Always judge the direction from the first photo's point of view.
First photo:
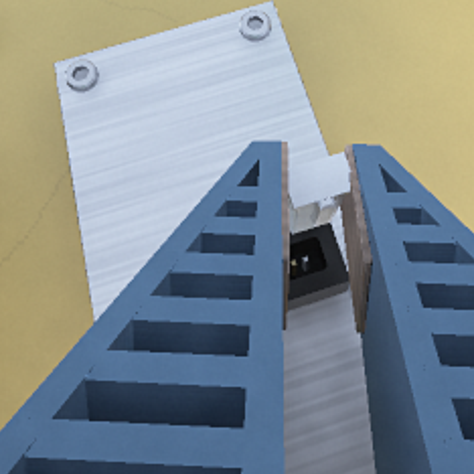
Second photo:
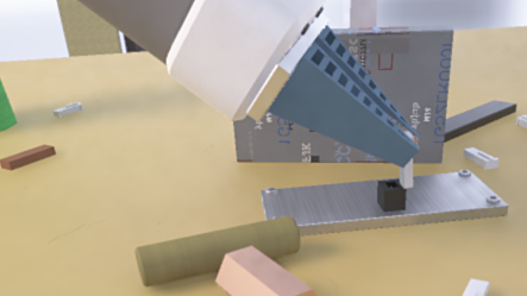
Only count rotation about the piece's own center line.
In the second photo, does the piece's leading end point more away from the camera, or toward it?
Away
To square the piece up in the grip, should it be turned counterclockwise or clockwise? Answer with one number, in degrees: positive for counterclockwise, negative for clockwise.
-19
